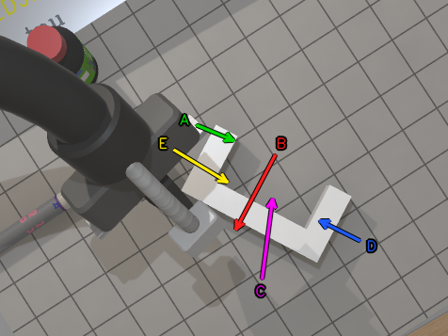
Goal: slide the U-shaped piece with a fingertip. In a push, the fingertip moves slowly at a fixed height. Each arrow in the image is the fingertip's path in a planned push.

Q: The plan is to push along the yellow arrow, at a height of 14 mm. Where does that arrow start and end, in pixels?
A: From [174, 150] to [226, 181]

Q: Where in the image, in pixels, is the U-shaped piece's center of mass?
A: [260, 202]

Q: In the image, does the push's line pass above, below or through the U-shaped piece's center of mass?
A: Through it

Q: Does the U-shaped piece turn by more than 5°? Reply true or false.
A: false
